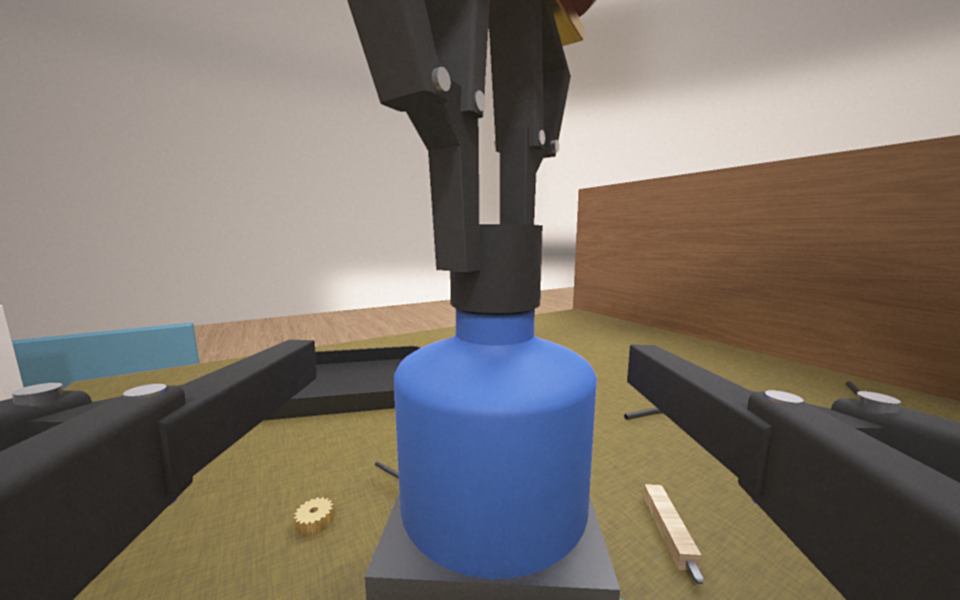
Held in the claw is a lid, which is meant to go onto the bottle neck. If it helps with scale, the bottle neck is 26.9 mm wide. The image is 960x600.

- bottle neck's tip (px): x=495, y=307
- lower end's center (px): x=495, y=303
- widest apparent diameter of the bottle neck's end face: 76 px
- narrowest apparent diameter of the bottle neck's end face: 15 px
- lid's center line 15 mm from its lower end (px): x=495, y=259
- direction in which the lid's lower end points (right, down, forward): [0.00, 0.98, 0.18]
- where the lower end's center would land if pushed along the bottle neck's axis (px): x=495, y=307
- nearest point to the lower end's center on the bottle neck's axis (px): x=495, y=303
